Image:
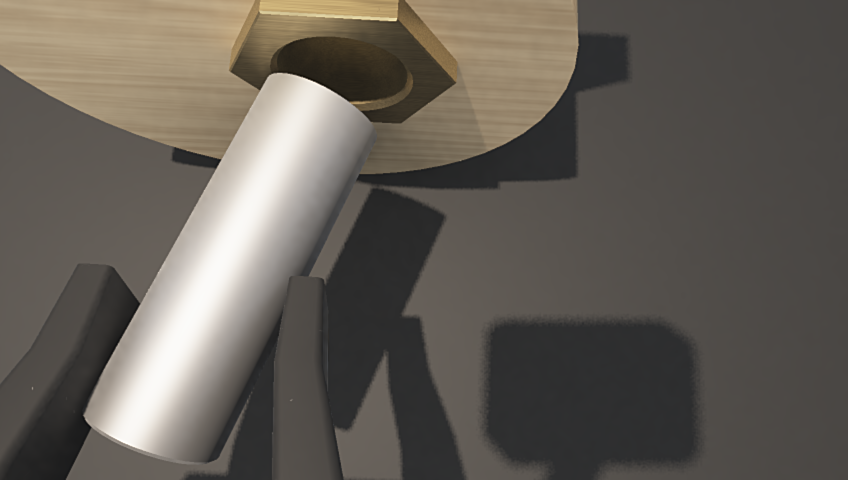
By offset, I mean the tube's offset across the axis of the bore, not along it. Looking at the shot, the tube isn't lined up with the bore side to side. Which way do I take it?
Right
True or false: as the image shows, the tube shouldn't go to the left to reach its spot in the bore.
True
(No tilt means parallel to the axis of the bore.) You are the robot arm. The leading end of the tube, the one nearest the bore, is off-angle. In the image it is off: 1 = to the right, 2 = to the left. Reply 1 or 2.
1
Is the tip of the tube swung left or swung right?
It's swung right.
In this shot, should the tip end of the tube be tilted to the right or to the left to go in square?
It should be tilted to the left.
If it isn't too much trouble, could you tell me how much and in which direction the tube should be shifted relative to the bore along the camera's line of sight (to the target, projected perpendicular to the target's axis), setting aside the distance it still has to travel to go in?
5.5 mm toward the camera
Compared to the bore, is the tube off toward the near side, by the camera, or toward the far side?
Toward the far side, 5.5 mm.
